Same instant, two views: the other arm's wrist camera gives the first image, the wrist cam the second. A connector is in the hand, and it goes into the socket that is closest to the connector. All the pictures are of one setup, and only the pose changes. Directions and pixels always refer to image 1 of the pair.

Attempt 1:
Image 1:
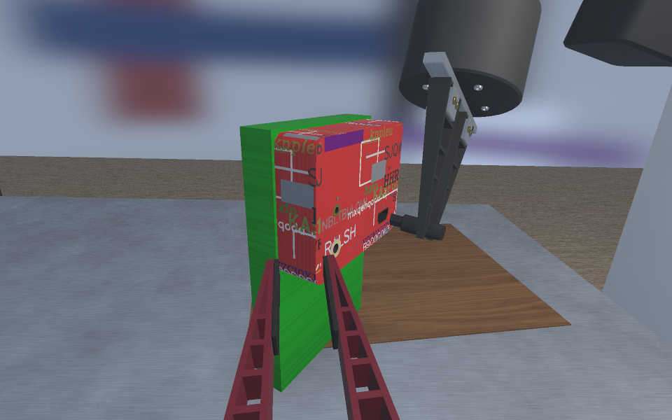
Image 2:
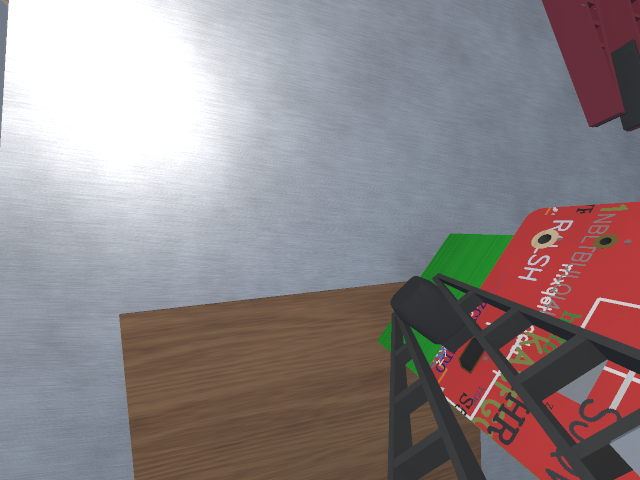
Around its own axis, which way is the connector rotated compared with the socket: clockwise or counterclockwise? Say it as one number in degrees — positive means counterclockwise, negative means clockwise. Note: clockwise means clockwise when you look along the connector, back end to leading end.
-23.6
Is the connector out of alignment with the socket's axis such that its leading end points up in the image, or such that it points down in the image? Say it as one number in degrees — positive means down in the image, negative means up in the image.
-1.8
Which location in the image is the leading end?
x=393, y=219
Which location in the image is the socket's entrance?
x=382, y=216
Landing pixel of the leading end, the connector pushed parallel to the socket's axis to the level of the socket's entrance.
x=381, y=217
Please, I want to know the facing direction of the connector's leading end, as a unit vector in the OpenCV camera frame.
[-0.86, -0.24, 0.45]

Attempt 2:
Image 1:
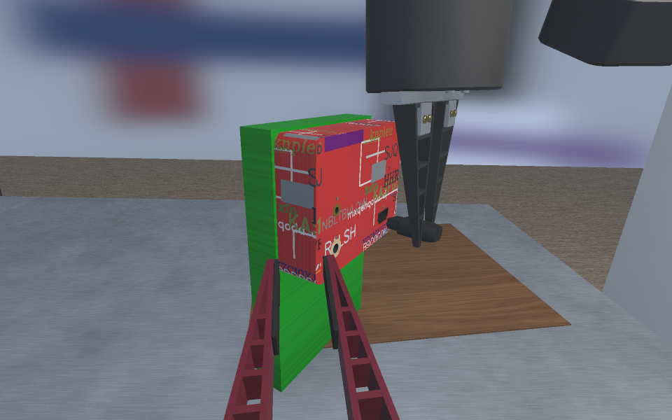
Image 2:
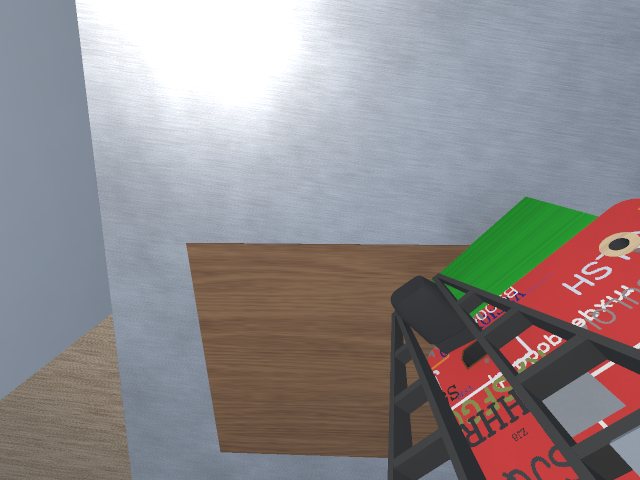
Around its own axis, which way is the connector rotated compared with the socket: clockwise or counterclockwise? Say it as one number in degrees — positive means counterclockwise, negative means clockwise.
-10.5
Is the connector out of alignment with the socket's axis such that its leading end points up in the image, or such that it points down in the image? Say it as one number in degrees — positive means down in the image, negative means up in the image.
-1.4
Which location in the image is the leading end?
x=391, y=221
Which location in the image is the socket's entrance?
x=382, y=216
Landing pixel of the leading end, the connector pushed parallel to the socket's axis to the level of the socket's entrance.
x=384, y=220
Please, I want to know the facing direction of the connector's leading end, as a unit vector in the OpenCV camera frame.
[-0.82, -0.22, 0.53]
